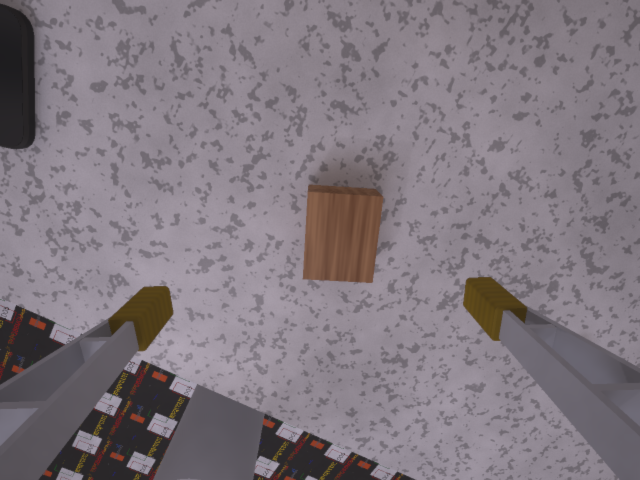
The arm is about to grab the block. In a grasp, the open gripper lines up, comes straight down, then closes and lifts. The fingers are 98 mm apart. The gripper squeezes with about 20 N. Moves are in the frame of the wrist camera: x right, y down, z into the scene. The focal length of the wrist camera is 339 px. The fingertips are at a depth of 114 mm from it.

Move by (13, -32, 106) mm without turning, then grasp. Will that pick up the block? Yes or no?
Yes

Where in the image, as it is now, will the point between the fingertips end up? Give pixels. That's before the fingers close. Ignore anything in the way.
(339, 220)

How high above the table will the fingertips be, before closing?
10 mm

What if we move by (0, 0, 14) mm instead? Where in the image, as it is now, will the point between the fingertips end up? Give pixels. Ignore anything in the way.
(318, 290)

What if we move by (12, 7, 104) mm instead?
(337, 279)

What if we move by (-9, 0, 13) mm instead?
(296, 290)

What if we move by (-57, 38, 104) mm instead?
(229, 328)

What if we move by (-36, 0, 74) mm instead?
(253, 274)

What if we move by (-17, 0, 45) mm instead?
(282, 280)

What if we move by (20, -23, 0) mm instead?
(376, 227)

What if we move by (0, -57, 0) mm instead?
(318, 125)
